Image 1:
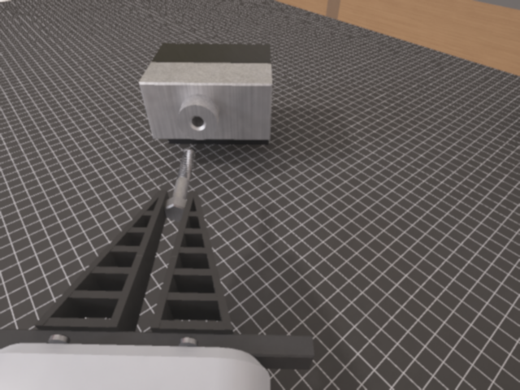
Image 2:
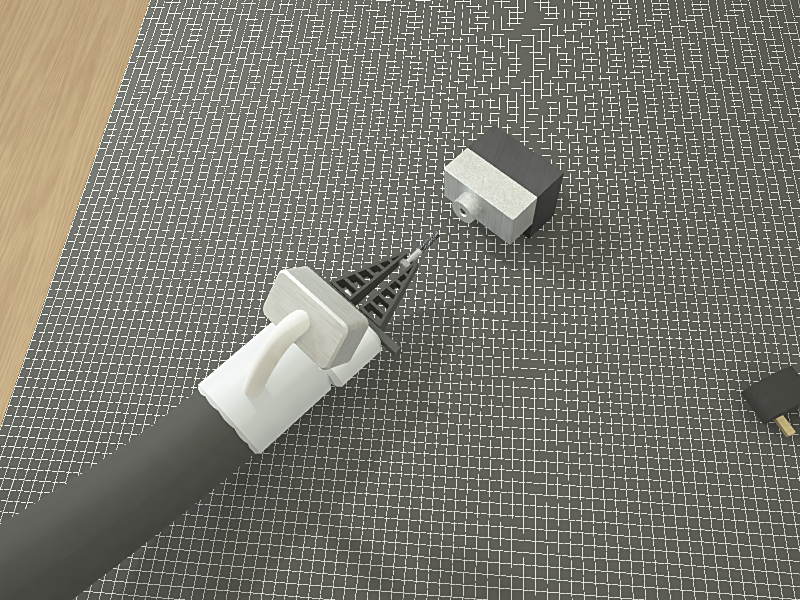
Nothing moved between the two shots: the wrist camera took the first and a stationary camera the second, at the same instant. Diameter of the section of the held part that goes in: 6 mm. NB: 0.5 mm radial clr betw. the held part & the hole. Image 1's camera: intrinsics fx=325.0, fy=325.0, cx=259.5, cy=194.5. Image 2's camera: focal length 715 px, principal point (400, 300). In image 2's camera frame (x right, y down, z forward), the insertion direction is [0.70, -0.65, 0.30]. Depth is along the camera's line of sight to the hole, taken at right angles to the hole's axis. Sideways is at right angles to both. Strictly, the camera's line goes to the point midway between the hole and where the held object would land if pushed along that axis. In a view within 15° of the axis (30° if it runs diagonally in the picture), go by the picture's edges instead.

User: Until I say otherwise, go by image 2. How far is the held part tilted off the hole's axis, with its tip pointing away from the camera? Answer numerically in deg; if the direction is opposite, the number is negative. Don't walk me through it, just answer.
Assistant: +1
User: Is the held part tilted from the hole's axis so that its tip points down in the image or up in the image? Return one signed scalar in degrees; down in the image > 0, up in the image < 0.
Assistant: -1
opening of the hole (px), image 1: (197, 123)
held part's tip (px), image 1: (189, 153)
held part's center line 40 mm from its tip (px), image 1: (176, 210)
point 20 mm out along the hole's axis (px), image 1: (192, 143)
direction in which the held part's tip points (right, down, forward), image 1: [-0.02, -0.68, 0.73]
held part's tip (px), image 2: (437, 234)
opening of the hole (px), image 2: (462, 212)
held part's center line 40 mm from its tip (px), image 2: (404, 265)
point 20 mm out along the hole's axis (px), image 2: (445, 227)
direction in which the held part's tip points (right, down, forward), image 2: [0.68, -0.66, 0.31]
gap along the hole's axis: 29.0 mm
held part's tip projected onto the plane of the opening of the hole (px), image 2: (462, 212)
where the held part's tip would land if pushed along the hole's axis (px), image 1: (197, 123)
